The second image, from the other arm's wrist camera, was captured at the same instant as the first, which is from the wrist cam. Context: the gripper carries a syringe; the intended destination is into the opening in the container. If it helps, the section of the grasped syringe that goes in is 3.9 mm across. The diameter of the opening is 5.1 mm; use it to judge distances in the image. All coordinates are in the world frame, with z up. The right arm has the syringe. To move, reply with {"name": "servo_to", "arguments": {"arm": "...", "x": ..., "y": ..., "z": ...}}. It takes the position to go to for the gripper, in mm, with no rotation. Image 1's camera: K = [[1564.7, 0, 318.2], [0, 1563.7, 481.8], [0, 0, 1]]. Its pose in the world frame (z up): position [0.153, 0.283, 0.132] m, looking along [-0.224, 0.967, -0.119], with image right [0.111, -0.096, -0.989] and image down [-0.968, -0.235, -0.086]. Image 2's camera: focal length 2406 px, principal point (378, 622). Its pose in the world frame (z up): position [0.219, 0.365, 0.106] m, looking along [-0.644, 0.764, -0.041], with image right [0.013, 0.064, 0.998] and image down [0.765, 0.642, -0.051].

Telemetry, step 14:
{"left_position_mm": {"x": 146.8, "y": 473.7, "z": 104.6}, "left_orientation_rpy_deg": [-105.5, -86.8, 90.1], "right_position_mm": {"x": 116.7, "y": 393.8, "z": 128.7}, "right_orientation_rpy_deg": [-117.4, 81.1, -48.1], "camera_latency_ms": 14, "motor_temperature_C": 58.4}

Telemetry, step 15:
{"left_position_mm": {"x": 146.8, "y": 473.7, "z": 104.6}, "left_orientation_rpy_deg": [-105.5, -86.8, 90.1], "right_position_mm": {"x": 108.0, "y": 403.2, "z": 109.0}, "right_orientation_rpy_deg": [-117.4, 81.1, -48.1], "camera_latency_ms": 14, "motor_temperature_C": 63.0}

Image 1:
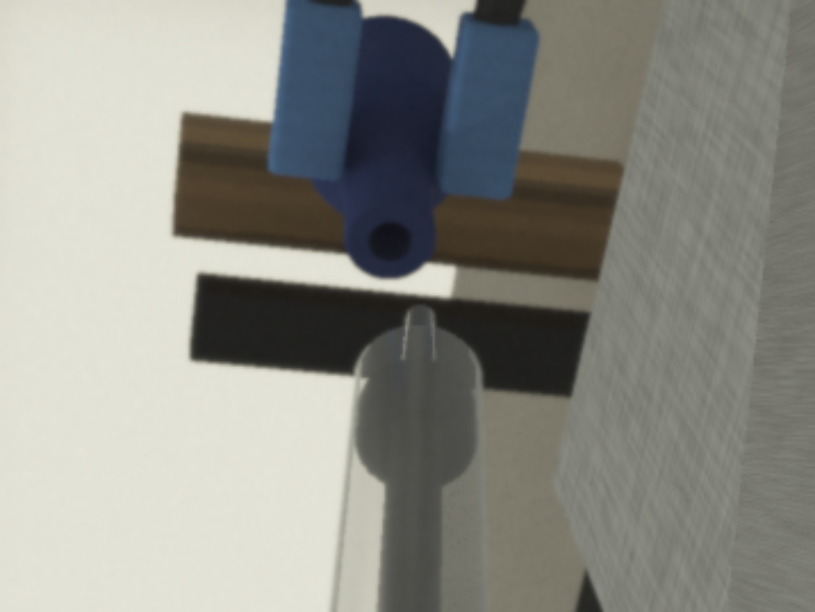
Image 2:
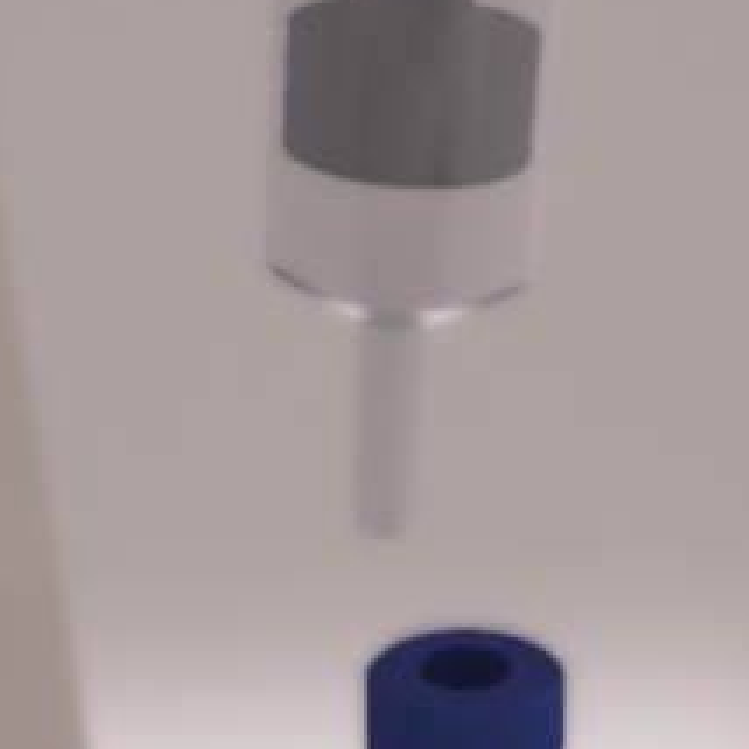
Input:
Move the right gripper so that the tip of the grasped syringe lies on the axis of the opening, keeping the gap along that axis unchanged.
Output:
{"name": "servo_to", "arguments": {"arm": "right", "x": 113.7, "y": 400.8, "z": 113.4}}
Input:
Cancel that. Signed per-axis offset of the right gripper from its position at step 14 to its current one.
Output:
{"x": -8.7, "y": 9.4, "z": -19.7}
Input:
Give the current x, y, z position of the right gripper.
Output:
{"x": 108.0, "y": 403.2, "z": 109.0}
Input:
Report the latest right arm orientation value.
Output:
[-117.4, 81.1, -48.1]
